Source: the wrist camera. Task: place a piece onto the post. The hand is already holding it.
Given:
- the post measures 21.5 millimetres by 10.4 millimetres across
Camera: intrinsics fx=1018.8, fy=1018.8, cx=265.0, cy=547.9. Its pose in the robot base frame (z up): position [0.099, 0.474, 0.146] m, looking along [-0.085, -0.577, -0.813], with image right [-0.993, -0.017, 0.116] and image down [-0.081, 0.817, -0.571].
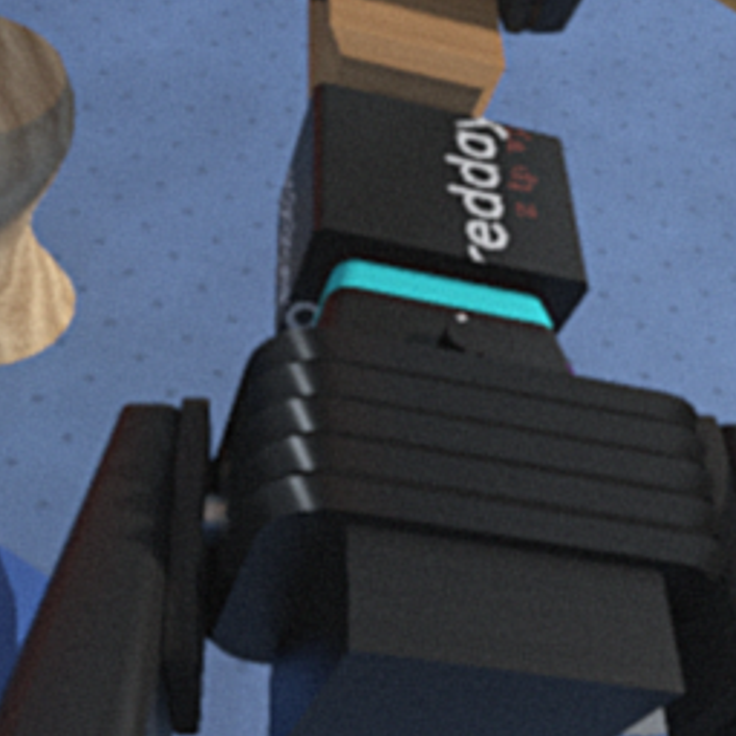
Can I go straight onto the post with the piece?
Yes. It's lined up and straight, so push it straight on.
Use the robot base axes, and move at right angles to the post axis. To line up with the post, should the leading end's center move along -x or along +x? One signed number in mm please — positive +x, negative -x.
0
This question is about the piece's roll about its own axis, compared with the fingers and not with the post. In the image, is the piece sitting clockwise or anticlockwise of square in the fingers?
clockwise
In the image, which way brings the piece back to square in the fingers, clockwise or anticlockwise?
anticlockwise
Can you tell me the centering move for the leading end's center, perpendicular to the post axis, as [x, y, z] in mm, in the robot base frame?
[0.4, 0.0, -0.5]
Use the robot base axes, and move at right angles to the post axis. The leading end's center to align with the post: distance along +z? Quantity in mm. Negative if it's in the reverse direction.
-1
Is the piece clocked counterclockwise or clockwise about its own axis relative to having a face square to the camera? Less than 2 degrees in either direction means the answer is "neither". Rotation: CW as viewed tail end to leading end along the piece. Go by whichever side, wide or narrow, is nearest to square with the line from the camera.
clockwise
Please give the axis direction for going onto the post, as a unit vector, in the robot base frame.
[0.00, -1.00, 0.07]
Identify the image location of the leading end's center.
(415, 172)
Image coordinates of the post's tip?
(405, 95)
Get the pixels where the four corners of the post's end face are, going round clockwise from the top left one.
(342, 54), (484, 88), (463, 133), (327, 102)
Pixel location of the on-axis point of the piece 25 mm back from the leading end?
(427, 340)
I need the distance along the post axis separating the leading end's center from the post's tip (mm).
14
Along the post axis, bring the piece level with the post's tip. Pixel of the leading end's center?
(409, 92)
